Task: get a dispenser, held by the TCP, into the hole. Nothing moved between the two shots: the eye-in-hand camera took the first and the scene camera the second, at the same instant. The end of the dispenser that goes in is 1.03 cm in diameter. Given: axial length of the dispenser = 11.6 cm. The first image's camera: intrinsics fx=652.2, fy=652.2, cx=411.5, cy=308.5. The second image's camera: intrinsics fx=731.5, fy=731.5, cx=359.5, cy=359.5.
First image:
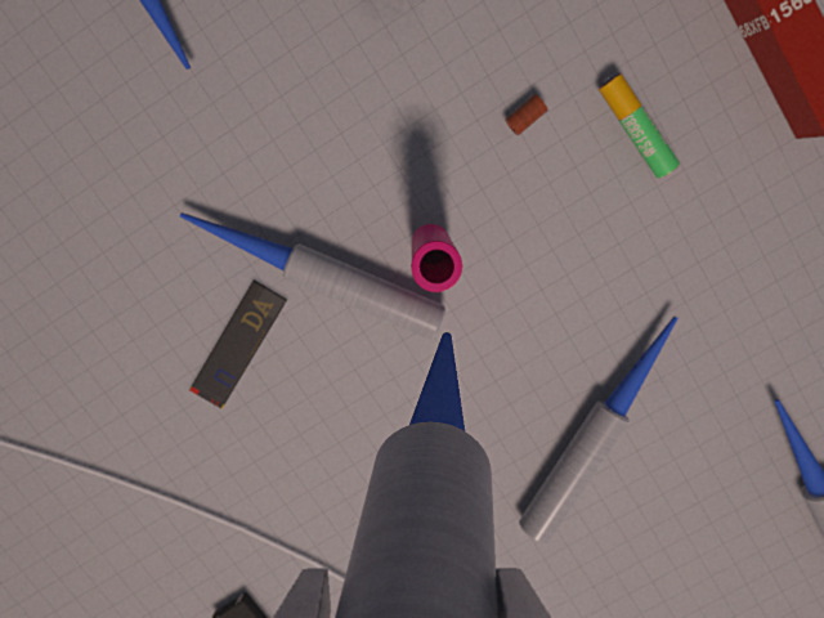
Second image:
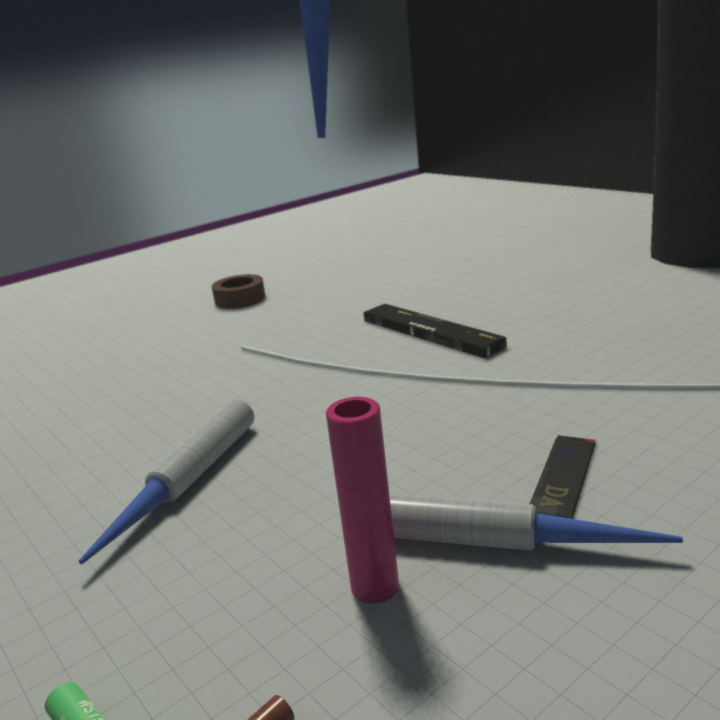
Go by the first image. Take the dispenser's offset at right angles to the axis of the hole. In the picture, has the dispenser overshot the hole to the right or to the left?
It has overshot to the left.
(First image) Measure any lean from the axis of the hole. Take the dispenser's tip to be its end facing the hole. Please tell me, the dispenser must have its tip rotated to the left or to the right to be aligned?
To the left.
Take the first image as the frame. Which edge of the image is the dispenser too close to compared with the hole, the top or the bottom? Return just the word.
bottom
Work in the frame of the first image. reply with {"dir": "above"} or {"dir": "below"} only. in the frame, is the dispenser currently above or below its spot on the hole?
{"dir": "below"}
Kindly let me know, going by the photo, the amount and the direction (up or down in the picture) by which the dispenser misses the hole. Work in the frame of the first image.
Down, 3 mm
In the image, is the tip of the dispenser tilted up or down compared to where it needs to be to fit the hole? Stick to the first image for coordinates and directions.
up
